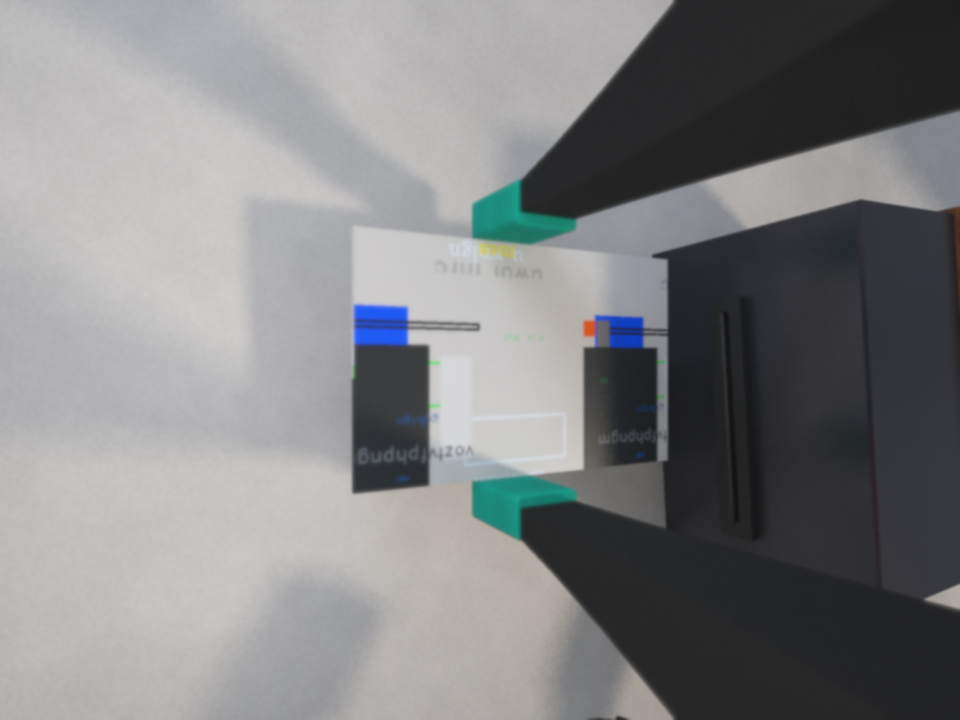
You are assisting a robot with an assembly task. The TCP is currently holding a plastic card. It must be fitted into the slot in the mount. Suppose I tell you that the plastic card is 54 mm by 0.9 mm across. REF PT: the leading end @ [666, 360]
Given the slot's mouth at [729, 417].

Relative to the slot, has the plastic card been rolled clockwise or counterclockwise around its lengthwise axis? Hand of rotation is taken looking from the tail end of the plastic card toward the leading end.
Clockwise

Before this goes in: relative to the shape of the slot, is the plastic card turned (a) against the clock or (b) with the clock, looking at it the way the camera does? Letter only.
b

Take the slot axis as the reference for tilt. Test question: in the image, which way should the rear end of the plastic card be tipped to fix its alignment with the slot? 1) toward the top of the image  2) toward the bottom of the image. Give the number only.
2

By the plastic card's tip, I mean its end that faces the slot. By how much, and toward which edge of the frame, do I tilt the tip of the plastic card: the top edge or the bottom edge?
2° toward the top edge

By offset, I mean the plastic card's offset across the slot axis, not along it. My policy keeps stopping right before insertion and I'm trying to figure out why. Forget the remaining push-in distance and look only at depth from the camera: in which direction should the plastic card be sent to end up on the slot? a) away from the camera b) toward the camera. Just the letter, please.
b

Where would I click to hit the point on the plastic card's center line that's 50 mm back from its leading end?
[506, 360]

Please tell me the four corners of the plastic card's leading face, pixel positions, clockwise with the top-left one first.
[665, 265], [667, 264], [667, 455], [665, 454]

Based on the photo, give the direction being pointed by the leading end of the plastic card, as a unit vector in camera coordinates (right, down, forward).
[0.89, 0.00, 0.46]

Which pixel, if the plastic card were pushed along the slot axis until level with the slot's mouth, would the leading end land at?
[695, 358]
